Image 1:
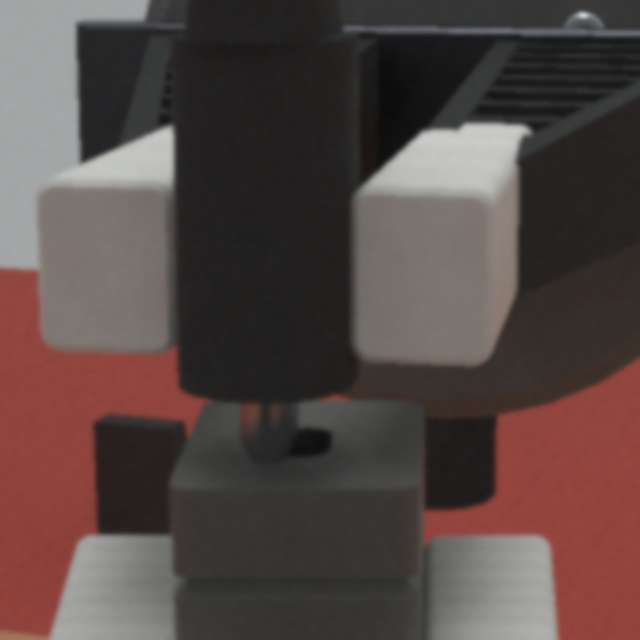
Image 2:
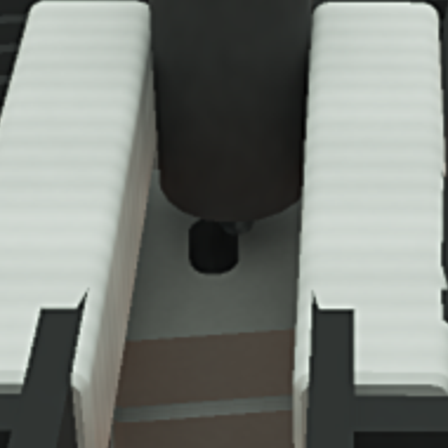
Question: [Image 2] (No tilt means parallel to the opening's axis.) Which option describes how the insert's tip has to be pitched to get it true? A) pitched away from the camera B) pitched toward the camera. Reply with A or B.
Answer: B

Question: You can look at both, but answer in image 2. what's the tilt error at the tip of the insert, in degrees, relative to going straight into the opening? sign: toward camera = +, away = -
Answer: -2°

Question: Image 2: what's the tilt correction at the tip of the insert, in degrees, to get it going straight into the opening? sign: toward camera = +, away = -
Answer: +2°

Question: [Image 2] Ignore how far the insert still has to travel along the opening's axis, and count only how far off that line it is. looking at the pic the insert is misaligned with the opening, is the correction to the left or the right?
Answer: to the left

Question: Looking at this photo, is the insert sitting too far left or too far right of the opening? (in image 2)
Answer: It's sitting too far right.

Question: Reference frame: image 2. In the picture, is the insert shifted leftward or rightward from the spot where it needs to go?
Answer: It's shifted rightward.

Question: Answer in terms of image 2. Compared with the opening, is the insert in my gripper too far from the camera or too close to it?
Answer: It's too far from the camera.

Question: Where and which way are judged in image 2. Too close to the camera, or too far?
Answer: Too far.

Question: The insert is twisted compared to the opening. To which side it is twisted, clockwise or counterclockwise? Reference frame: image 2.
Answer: Clockwise

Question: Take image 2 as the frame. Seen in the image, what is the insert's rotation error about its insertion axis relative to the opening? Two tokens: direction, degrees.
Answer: clockwise 7

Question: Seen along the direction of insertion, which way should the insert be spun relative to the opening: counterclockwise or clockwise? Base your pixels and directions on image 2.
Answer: It should be spun counterclockwise.
